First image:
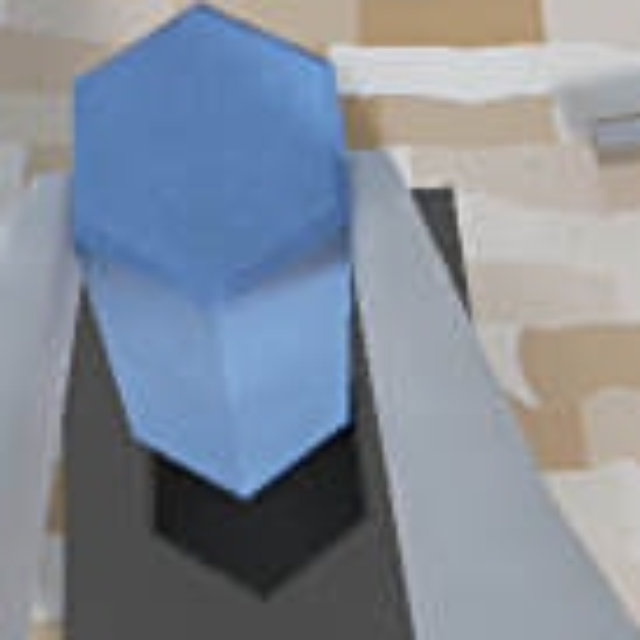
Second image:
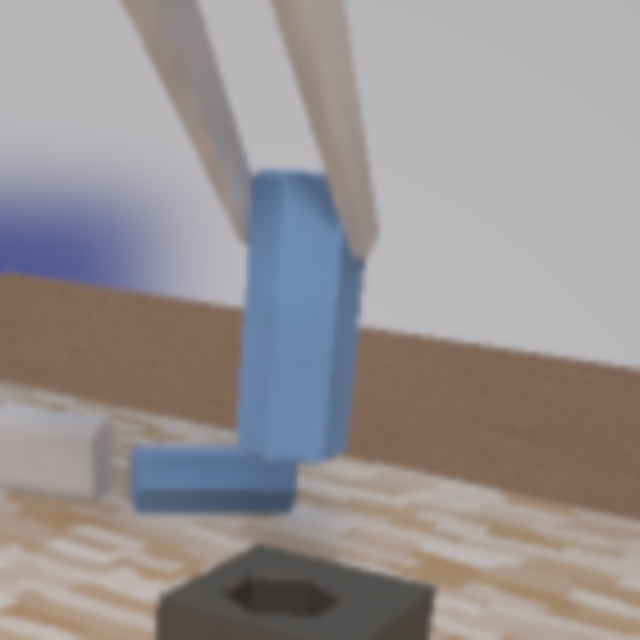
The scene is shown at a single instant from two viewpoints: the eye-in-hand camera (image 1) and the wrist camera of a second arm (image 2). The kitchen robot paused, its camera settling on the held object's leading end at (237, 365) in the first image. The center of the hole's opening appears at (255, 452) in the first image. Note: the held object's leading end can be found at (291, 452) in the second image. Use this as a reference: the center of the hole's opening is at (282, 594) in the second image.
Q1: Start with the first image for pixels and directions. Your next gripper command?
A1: It's lined up and straight, so guide it straight in.
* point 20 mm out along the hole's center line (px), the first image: (250, 409)
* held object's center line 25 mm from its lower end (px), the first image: (227, 293)
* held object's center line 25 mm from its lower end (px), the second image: (299, 350)
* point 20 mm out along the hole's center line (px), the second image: (288, 522)
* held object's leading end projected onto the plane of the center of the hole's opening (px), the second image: (279, 593)
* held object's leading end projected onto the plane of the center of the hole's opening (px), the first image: (248, 452)

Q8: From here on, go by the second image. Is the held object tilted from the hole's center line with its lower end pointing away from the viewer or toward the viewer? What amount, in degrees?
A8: 0 deg
